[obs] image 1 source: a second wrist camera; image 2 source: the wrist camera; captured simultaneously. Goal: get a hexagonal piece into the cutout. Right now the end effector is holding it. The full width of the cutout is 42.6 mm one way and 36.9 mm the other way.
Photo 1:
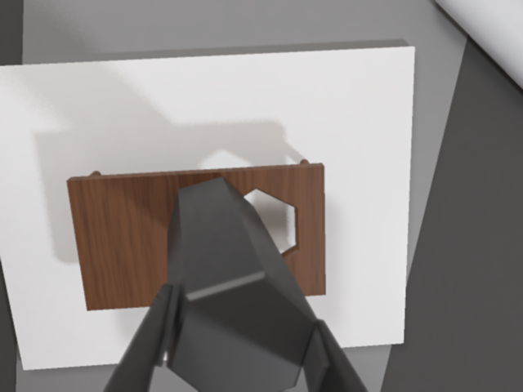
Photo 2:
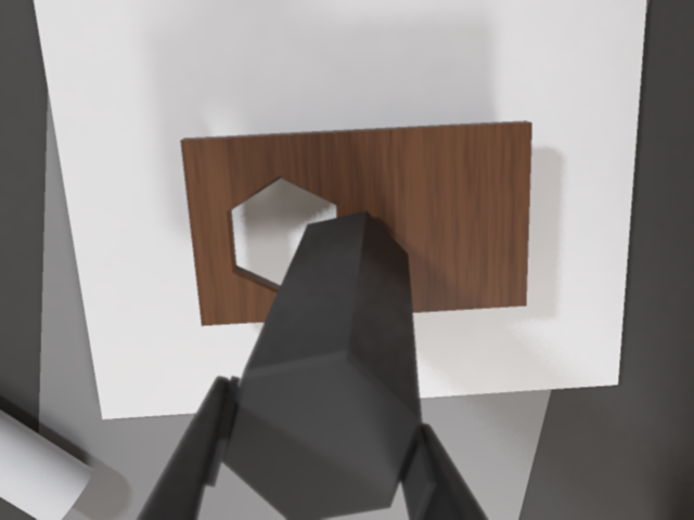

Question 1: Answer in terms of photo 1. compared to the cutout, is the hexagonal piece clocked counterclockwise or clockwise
clockwise
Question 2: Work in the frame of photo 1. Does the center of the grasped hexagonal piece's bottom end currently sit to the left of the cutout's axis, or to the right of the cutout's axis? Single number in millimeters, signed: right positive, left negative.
-22.3
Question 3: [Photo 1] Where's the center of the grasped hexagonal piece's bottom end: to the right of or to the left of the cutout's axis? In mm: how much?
22.3 mm left
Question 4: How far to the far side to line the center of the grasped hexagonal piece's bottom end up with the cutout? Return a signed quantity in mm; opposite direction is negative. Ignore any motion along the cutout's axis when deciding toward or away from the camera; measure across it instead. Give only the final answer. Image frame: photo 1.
+8.9
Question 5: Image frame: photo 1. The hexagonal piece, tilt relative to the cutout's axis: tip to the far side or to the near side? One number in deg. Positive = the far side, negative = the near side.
+1
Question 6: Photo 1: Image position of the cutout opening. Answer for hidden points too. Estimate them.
(258, 232)
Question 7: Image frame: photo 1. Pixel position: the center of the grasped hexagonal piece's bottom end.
(210, 218)
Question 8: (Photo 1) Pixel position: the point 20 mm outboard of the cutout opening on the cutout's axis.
(260, 248)
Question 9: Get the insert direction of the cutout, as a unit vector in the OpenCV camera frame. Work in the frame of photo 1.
[-0.06, -0.28, 0.96]
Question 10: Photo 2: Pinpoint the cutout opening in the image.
(285, 238)
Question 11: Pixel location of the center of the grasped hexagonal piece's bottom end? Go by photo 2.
(349, 265)
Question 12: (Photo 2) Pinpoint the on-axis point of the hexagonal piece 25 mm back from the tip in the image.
(345, 290)
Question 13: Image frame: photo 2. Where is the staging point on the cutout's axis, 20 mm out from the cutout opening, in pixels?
(283, 254)
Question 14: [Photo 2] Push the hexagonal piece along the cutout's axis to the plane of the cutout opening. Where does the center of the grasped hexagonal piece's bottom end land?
(348, 262)
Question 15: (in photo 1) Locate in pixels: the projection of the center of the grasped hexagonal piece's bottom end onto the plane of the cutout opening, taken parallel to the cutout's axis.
(211, 215)
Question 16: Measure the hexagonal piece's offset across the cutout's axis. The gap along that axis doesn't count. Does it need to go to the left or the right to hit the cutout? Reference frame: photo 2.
left
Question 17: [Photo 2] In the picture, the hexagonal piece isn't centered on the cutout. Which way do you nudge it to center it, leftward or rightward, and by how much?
Leftward, 22.0 mm
